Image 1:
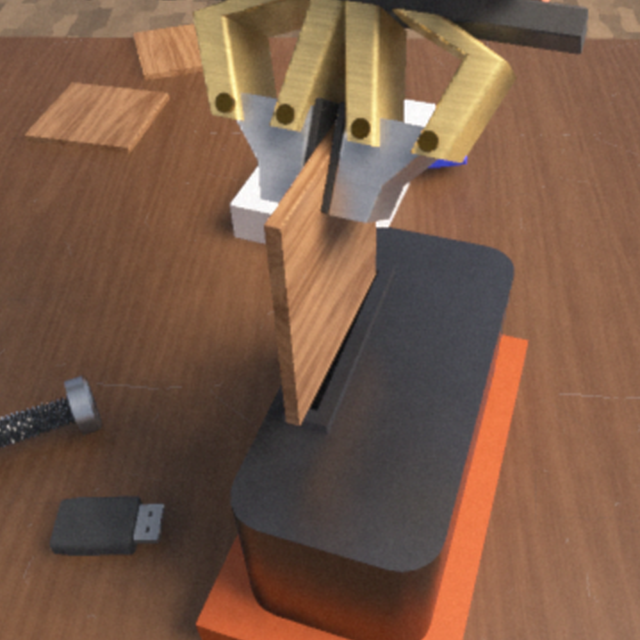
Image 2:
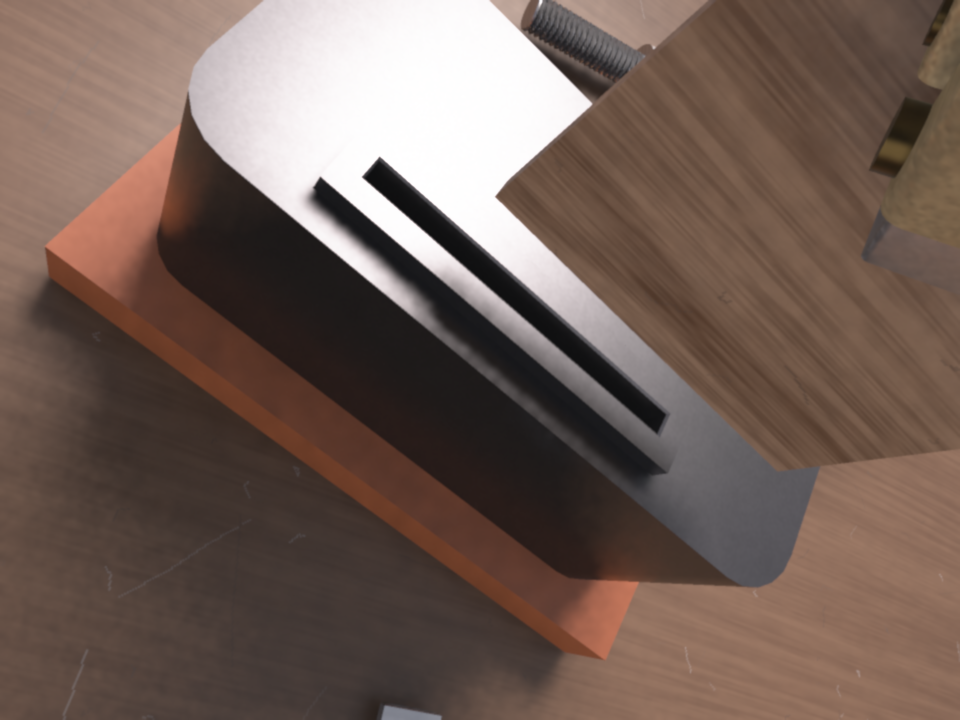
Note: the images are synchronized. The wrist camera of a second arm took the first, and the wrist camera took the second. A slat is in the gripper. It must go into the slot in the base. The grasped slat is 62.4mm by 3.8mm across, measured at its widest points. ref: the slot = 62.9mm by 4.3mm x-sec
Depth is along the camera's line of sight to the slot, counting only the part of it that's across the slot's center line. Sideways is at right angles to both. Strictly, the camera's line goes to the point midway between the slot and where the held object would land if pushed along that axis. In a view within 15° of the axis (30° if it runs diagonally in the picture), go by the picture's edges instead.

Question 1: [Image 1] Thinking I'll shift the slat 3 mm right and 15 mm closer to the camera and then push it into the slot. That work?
Not yet. That move goes the wrong way. Turn the slat 2 degrees counterclockwise, as seen from its rear end. Shift the slat 3 mm right and 15 mm farther from the camera. Then slide it straight in.
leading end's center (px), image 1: (334, 342)
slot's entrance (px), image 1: (343, 332)
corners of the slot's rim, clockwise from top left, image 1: (366, 267), (378, 269), (317, 410), (303, 406)
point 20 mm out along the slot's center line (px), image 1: (342, 286)
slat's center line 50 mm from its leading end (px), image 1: (329, 203)
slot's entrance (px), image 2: (527, 304)
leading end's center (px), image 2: (649, 334)
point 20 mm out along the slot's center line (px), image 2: (605, 260)
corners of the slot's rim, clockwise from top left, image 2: (380, 159), (668, 413), (659, 434), (364, 177)
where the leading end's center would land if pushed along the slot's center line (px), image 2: (601, 353)
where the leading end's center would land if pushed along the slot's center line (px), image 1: (335, 369)
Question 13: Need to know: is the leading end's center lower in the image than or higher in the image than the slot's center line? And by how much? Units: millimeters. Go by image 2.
lower, 12 mm
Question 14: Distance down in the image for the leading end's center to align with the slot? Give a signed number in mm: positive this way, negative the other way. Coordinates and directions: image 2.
-12
